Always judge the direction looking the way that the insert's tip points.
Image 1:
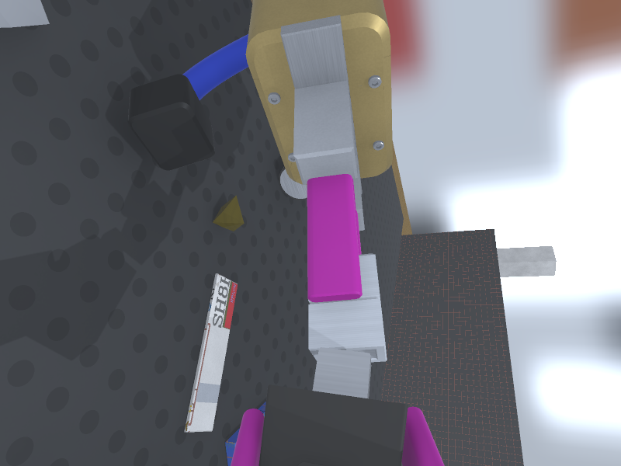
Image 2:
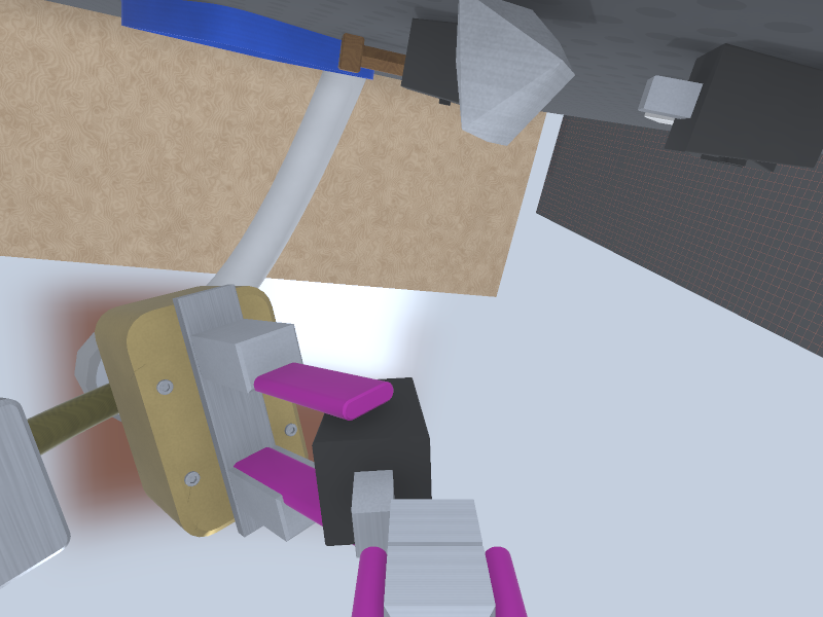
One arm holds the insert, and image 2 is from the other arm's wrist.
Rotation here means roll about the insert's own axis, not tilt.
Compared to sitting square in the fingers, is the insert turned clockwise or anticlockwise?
Anticlockwise
